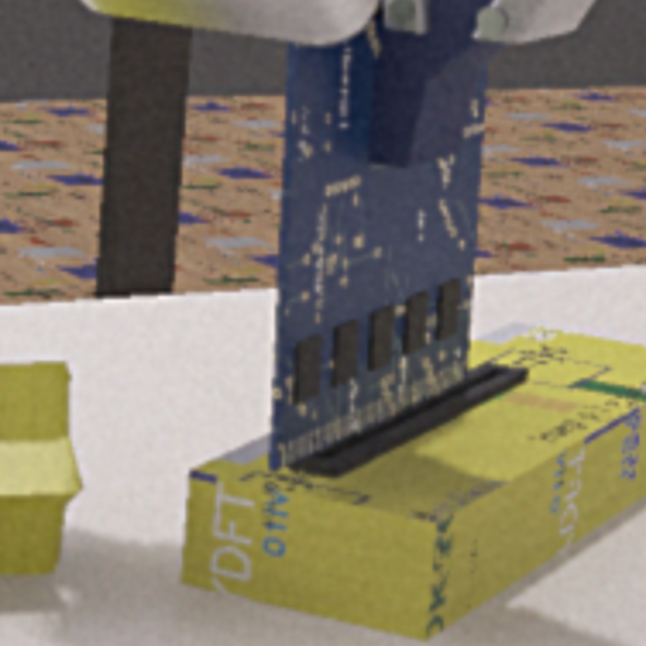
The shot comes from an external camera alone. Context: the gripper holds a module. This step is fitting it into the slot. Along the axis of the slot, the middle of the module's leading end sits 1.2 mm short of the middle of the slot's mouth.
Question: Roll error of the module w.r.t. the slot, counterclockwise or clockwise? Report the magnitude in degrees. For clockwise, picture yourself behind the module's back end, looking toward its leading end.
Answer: 0.0°

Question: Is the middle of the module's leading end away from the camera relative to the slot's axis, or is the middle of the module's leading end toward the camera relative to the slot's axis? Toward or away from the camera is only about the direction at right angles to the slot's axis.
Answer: Toward

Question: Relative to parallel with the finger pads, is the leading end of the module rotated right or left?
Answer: Right

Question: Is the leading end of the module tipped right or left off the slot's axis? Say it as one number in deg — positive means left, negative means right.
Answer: -2.0

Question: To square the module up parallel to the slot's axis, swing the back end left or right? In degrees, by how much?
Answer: Right, 2.0°
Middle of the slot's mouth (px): (417, 409)
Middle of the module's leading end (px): (374, 421)
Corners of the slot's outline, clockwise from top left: (315, 454), (493, 368), (506, 370), (329, 457)
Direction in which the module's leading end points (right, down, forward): [-0.03, 0.96, 0.26]
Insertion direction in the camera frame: [-0.06, 0.96, 0.28]
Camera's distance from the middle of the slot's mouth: 48.6 cm
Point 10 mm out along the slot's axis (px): (422, 353)
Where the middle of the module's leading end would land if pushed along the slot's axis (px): (374, 428)
